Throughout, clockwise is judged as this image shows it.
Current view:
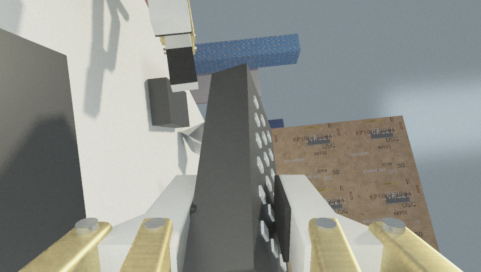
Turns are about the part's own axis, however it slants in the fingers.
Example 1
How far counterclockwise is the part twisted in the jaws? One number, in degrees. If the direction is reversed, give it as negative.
19
